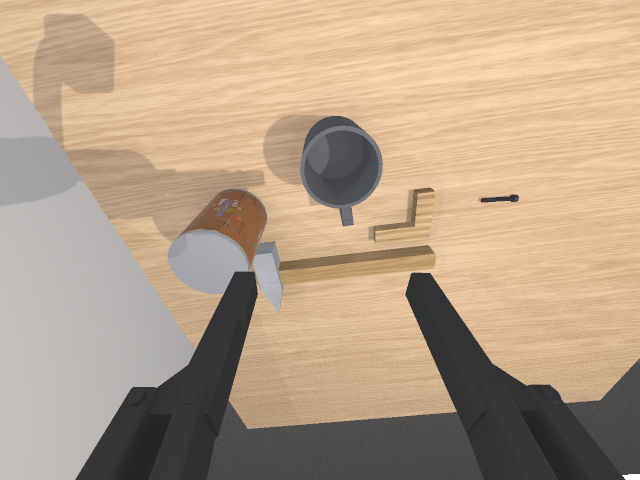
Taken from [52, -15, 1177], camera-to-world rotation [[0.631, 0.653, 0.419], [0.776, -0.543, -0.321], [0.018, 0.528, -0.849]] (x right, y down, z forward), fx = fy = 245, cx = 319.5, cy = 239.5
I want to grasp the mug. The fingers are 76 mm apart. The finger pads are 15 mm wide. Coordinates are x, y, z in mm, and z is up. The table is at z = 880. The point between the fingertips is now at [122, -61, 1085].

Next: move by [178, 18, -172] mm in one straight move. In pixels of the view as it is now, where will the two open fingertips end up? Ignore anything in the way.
[386, 267] and [441, 267]

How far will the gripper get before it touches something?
All the way

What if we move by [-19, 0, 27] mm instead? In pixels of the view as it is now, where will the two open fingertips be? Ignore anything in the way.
[204, 304] and [407, 304]

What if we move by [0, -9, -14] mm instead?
[250, 274] and [385, 274]
